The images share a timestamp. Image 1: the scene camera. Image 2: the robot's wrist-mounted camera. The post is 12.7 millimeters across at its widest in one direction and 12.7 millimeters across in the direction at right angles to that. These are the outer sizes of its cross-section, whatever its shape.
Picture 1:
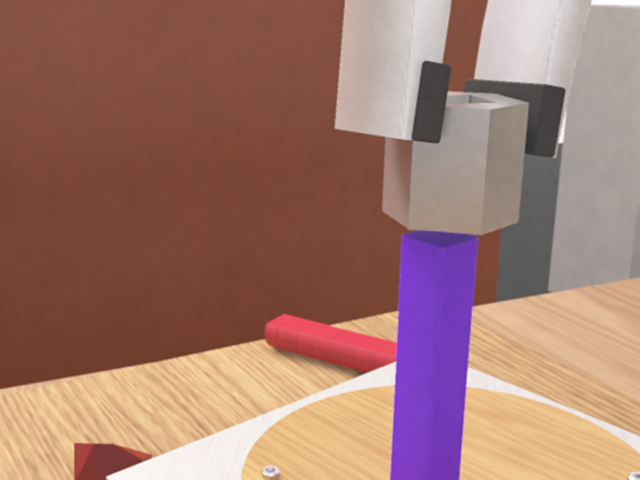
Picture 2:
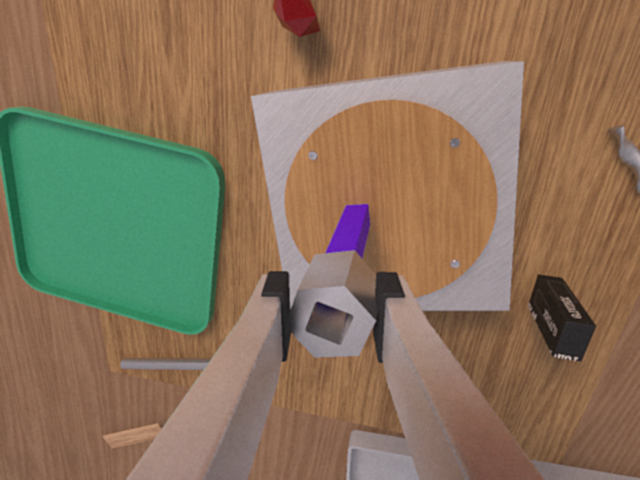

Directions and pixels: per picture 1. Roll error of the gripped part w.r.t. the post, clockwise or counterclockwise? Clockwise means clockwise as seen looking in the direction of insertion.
Clockwise

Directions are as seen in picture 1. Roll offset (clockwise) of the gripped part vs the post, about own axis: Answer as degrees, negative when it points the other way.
+26

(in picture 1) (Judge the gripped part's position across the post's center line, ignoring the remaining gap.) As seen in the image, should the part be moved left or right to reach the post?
Left

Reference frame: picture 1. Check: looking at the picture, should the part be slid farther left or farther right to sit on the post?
Farther left

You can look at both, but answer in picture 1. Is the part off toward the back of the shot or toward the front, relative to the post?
Toward the back

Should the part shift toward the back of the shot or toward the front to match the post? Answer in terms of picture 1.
Toward the front
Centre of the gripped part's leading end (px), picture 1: (449, 217)
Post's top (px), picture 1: (439, 236)
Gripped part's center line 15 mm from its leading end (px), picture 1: (453, 152)
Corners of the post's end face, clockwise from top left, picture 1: (400, 235), (436, 225), (479, 237), (443, 248)
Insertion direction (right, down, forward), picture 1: [-0.02, 0.96, 0.28]
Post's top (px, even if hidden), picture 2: (338, 275)
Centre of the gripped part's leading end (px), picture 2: (341, 283)
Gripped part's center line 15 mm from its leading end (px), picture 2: (334, 304)
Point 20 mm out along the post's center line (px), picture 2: (329, 302)
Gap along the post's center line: 4.5 mm
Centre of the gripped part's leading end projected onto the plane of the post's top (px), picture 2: (342, 277)
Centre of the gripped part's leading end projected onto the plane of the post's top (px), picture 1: (448, 236)

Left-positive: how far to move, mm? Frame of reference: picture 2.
2.0 mm
